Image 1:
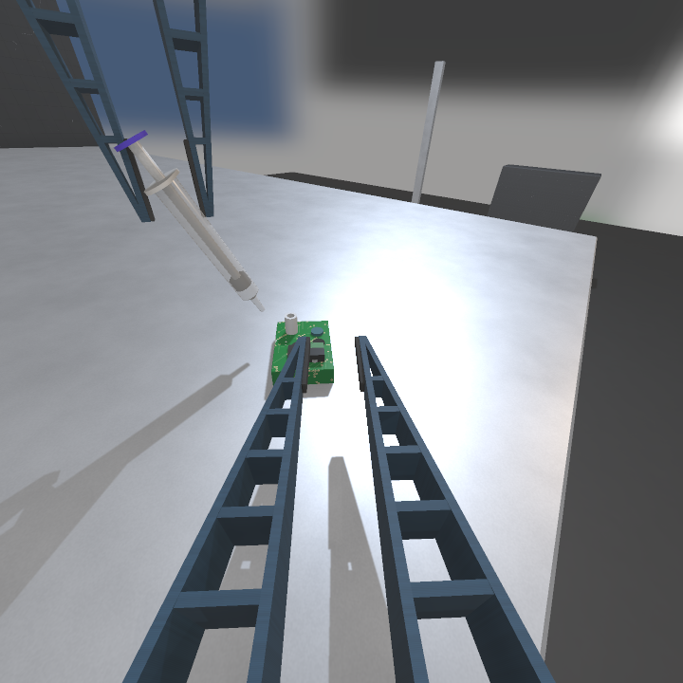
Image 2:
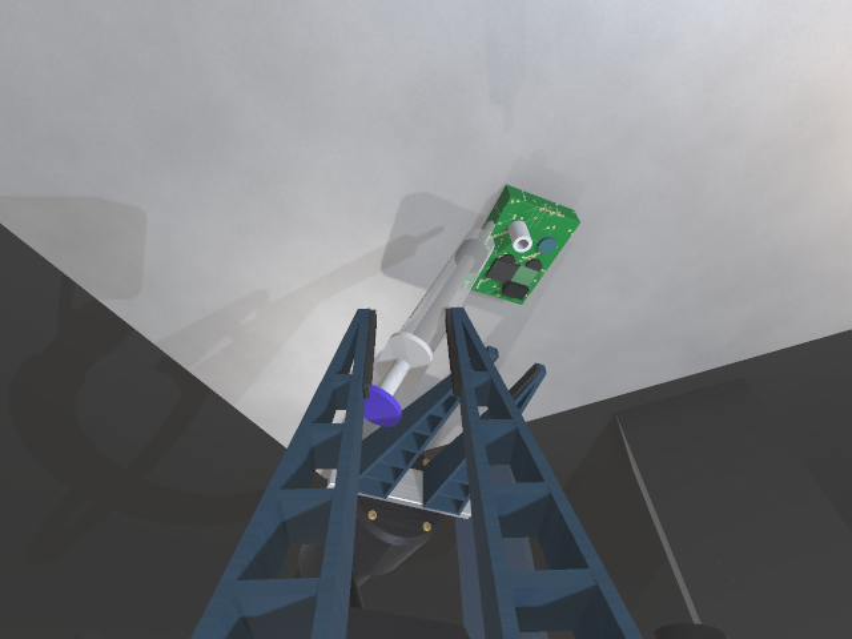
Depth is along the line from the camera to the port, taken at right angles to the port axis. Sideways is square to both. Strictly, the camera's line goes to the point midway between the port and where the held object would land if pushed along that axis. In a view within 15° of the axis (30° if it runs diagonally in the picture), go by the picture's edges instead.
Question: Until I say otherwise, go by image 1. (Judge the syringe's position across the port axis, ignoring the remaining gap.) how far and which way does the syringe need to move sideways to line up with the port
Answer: 15.7 mm right
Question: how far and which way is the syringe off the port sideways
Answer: 15.7 mm left
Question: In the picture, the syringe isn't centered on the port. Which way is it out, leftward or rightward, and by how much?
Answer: Leftward, 15.7 mm
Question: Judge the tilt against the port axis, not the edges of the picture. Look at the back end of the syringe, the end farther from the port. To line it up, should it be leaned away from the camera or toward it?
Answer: Away
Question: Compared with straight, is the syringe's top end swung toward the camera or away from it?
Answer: The top end is swung toward the camera.
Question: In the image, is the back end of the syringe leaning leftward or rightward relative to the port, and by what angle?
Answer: Leftward, 25°
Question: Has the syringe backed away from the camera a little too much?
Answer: Yes
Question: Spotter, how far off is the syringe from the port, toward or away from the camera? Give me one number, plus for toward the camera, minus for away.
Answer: -6.3 mm
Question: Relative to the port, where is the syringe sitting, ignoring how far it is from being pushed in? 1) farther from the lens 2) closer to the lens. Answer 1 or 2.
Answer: 1
